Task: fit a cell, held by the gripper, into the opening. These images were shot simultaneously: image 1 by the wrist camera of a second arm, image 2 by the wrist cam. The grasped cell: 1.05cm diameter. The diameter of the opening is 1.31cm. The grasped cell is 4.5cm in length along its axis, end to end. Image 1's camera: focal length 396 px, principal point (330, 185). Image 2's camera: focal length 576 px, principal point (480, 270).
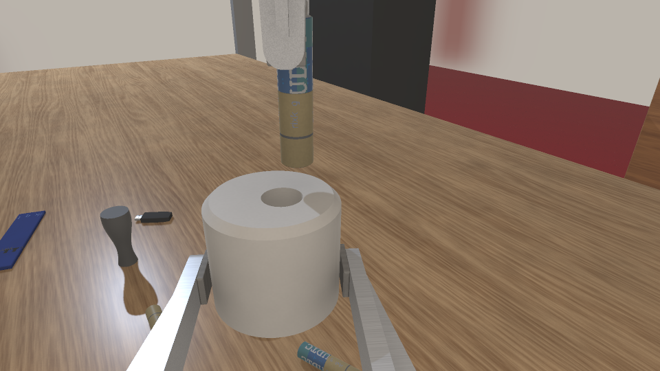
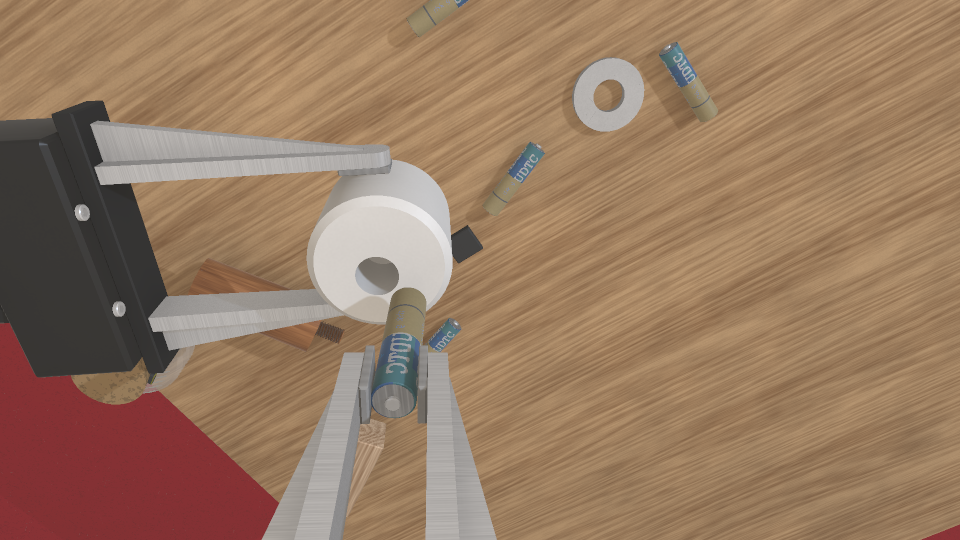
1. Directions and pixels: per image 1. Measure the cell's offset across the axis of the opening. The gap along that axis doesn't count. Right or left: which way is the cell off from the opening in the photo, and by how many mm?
Right, 5.3 mm
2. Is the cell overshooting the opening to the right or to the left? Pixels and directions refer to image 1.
right
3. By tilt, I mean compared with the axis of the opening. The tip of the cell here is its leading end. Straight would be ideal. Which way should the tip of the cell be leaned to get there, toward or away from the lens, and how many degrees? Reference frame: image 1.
Toward the lens, 2°
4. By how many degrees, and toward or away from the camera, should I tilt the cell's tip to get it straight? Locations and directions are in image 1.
2 degrees, toward the camera.
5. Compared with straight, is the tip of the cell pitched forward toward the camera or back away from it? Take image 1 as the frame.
The tip is pitched back away from the camera.
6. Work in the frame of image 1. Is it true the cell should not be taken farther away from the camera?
Yes
